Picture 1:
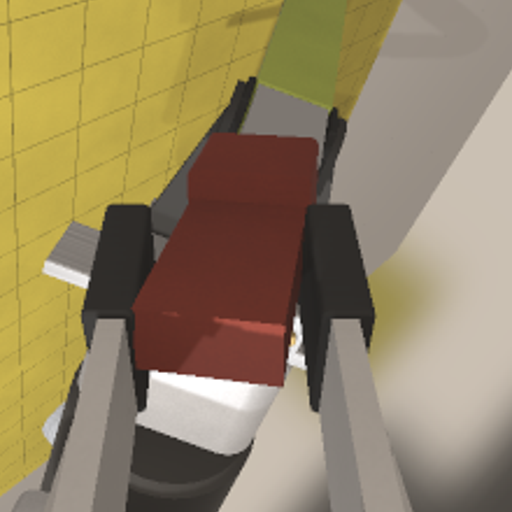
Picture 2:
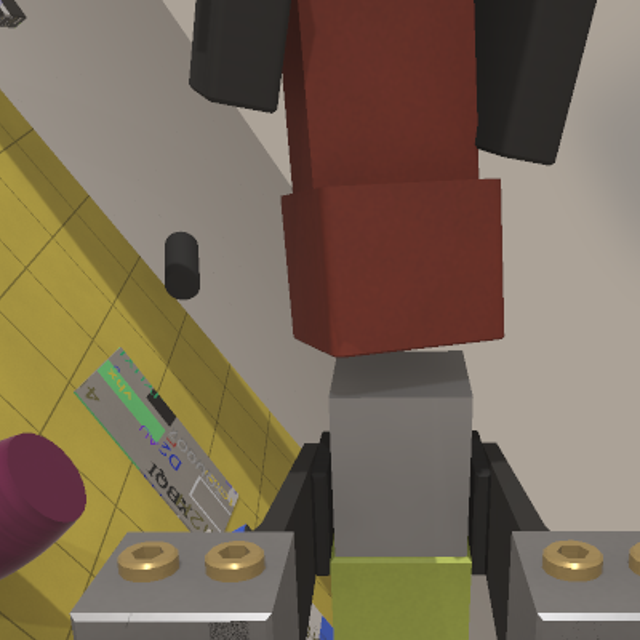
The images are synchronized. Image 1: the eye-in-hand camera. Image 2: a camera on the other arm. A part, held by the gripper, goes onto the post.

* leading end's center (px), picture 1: (263, 184)
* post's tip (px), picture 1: (267, 180)
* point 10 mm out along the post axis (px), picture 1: (260, 205)
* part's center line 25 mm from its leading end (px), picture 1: (244, 237)
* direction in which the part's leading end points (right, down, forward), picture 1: [0.19, -0.40, 0.90]
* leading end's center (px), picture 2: (393, 338)
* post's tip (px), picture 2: (400, 372)
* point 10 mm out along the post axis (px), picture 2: (400, 306)
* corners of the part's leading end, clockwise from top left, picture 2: (291, 338), (438, 322), (509, 338), (335, 359)
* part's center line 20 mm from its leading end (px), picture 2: (384, 195)
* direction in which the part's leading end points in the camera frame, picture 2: [0.06, 0.96, 0.28]
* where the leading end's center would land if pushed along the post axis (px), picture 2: (393, 368)
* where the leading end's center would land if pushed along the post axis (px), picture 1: (266, 172)
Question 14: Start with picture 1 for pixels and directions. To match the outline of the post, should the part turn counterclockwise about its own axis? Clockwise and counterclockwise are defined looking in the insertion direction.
no
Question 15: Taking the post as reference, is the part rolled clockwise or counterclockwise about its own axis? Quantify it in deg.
20° counterclockwise
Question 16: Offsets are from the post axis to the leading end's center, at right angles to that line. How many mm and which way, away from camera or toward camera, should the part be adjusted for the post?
2.1 mm away from the camera.
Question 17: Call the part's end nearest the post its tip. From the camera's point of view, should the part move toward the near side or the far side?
Toward the far side.
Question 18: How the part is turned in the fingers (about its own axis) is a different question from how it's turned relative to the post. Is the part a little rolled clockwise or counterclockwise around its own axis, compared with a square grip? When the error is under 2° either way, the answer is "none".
none
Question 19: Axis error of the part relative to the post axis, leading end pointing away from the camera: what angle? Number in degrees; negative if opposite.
10
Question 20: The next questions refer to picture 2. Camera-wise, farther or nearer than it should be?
Farther
